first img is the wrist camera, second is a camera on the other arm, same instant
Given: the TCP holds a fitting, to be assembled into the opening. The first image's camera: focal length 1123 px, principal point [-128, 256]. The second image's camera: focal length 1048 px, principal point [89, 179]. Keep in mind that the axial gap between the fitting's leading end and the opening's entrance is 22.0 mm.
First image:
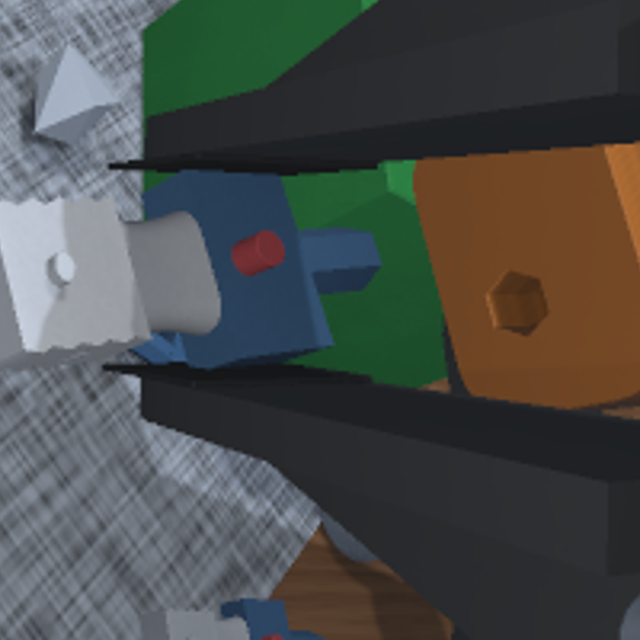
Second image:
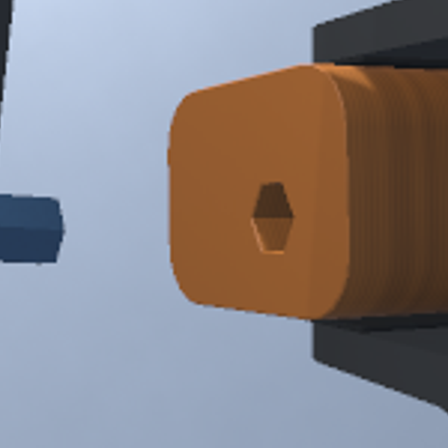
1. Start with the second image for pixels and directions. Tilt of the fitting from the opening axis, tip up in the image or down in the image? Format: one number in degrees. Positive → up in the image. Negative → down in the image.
-4

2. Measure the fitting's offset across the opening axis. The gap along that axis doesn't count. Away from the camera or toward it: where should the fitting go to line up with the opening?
Toward it

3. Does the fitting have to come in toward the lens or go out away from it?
in

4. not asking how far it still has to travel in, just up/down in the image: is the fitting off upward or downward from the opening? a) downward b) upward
a

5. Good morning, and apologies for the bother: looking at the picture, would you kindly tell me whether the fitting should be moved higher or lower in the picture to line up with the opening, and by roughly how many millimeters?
Higher, by 1 mm

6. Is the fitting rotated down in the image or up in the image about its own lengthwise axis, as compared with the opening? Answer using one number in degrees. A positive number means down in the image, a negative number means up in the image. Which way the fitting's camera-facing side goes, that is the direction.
-2

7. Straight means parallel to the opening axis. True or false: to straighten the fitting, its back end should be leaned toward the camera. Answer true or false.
false

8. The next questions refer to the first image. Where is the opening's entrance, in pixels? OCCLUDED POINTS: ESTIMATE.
[516, 303]

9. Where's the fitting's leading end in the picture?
[354, 258]

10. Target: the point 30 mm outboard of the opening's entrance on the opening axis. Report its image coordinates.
[317, 311]

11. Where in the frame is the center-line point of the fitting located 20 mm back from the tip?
[222, 269]

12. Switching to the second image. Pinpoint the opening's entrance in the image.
[271, 217]

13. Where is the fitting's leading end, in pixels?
[50, 231]

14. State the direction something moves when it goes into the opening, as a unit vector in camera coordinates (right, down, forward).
[0.92, 0.00, 0.38]

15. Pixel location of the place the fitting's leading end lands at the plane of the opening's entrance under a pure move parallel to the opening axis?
[241, 227]

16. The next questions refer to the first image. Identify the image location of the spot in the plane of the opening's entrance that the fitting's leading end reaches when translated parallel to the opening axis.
[495, 256]

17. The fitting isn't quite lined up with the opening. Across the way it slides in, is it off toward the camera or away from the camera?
away

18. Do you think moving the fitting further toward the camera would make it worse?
No

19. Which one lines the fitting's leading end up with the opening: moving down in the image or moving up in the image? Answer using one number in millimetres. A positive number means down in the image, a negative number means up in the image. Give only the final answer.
6

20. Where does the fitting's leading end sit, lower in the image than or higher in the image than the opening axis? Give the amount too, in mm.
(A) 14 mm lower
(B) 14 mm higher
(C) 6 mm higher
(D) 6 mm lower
C
